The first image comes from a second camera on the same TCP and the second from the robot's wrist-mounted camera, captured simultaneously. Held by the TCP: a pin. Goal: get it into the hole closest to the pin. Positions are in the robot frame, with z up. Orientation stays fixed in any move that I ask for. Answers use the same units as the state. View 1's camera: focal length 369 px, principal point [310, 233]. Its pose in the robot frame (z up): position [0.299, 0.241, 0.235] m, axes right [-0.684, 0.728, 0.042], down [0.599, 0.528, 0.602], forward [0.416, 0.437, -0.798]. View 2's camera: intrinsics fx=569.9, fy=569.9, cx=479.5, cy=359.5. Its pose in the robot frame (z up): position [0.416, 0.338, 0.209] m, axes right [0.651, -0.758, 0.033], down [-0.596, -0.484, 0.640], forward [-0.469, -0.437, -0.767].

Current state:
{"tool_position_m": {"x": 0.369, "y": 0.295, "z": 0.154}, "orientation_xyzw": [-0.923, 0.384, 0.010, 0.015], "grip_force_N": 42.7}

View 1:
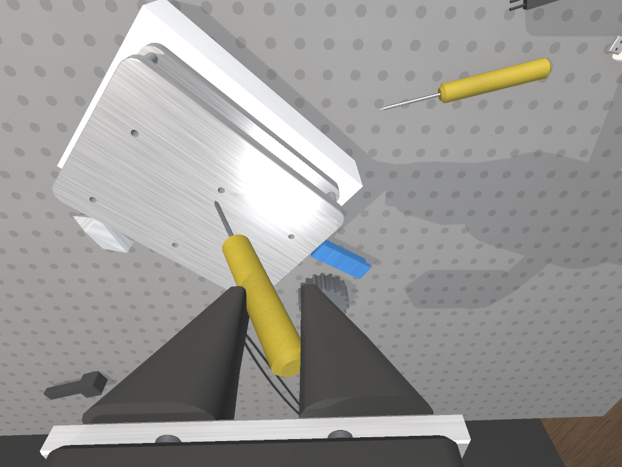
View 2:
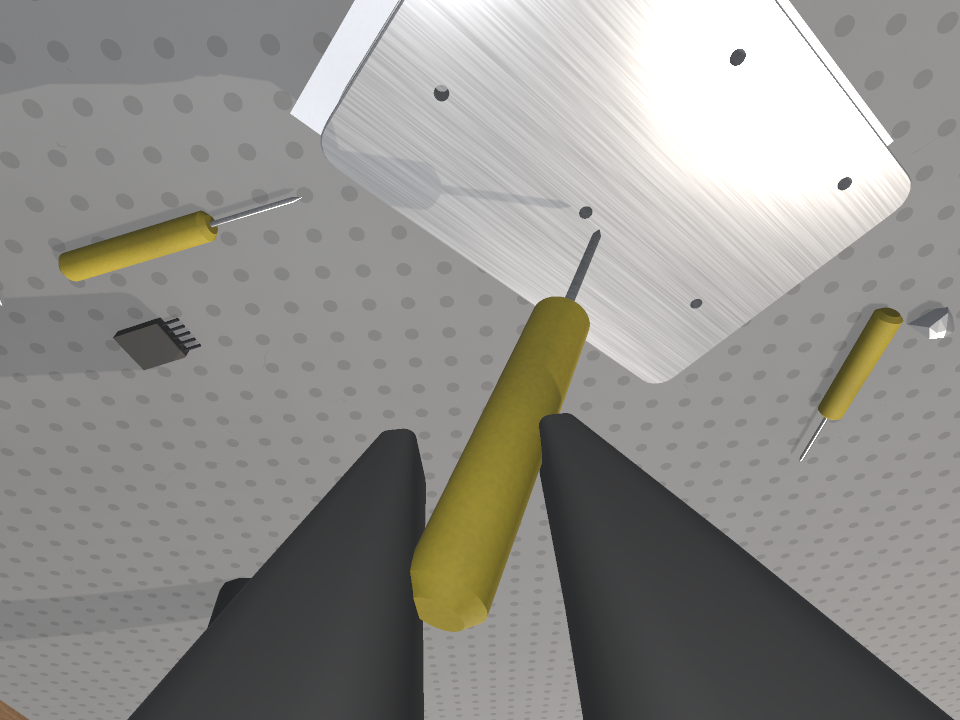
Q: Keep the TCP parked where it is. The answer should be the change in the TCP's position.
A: {"x": 0.000, "y": 0.000, "z": 0.000}

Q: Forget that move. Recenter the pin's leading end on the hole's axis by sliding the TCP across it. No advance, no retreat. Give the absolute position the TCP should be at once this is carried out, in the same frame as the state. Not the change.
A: {"x": 0.368, "y": 0.296, "z": 0.154}
